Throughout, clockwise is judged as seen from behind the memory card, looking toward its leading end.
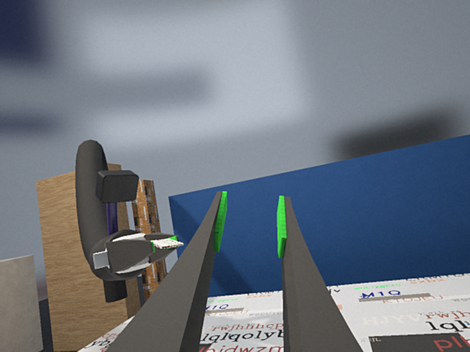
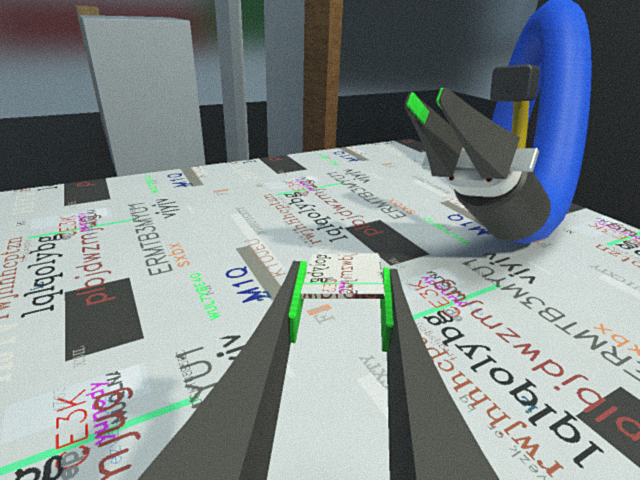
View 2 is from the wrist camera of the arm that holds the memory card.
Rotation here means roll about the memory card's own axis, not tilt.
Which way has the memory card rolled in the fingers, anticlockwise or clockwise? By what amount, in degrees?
5 deg anticlockwise
